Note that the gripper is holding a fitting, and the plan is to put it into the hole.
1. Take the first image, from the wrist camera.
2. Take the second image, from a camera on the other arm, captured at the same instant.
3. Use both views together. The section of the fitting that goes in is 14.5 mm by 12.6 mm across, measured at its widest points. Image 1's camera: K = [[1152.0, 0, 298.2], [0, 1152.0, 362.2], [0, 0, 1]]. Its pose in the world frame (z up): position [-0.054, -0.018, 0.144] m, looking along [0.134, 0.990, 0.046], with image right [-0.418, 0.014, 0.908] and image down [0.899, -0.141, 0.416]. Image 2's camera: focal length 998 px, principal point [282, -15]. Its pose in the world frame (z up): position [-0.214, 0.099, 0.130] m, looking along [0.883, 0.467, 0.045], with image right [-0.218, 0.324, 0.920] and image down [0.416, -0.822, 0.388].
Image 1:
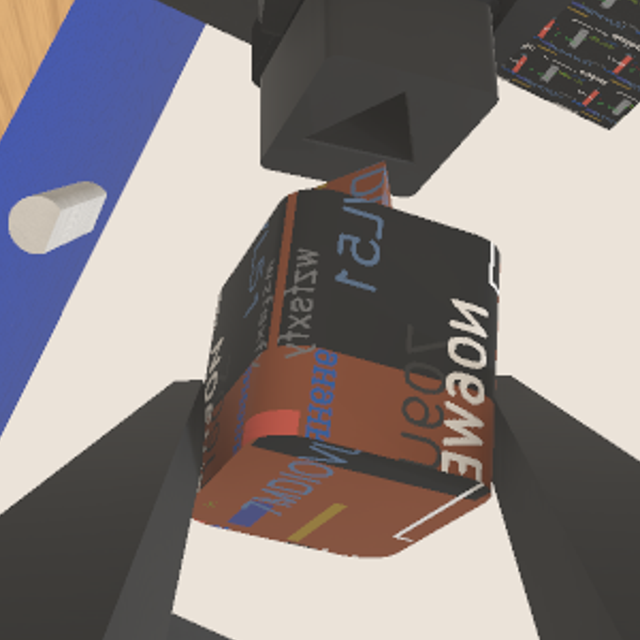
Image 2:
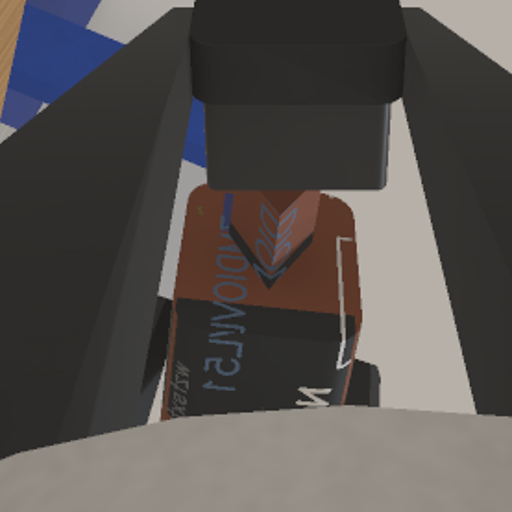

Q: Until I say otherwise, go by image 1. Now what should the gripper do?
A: Swing the fitting's back end 6.3 degrees right and 3.7 degrees away from the camera, pivoting on its tip. Move the fitting 2.1 mm right and 1.0 mm away from the camera. Then slide it straight in.
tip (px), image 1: [361, 190]
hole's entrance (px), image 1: [374, 133]
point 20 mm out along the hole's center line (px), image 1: [378, 253]
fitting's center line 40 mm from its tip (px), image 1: [334, 449]
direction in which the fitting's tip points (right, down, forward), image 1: [0.11, -0.89, 0.45]
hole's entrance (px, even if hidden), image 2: [295, 132]
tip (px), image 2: [280, 184]
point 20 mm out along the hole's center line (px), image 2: [295, 230]
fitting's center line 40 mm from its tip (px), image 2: [253, 361]
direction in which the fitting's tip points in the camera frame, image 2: [0.13, -0.89, -0.44]
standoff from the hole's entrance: 10.3 mm
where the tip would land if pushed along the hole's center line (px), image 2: [280, 132]
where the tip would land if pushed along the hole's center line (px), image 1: [359, 129]
